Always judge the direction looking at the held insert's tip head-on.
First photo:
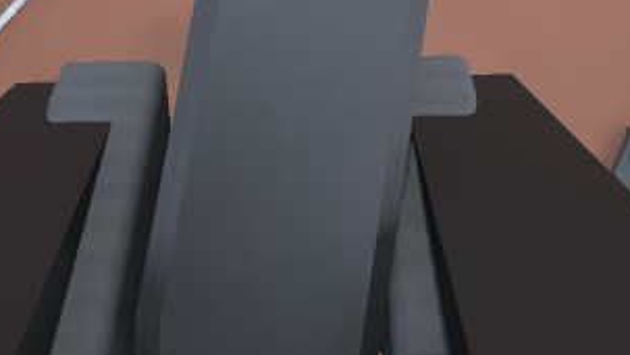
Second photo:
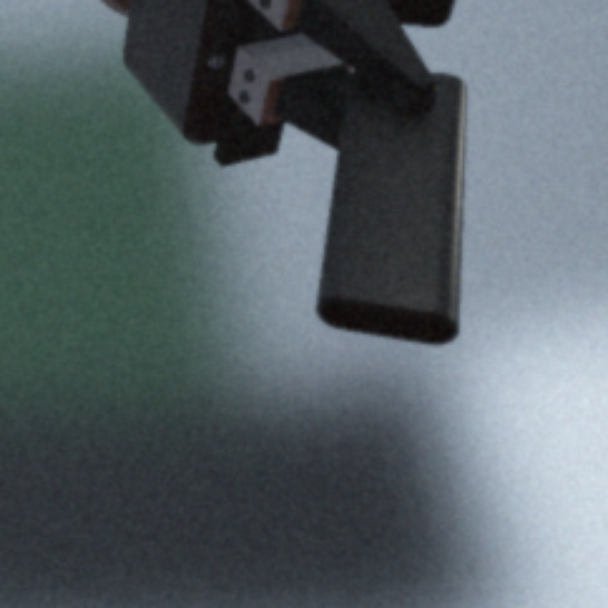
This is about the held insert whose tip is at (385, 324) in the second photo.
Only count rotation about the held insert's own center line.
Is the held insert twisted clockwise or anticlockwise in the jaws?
Anticlockwise
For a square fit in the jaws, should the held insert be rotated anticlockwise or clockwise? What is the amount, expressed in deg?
Clockwise, 10 deg
